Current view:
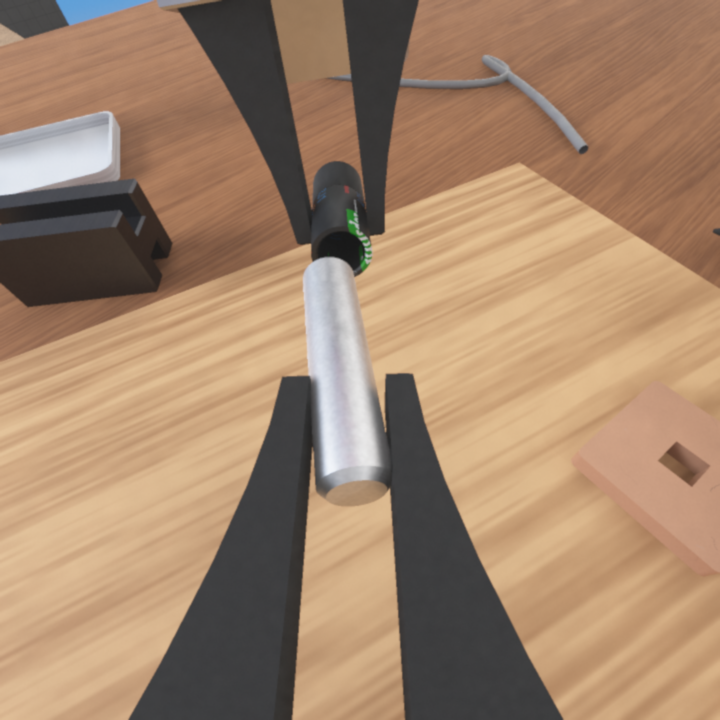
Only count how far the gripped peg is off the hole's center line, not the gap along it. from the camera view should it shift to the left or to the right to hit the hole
to the right
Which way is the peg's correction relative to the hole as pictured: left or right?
Right
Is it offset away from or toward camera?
Toward
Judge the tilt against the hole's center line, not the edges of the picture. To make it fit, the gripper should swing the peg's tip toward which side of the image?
Right
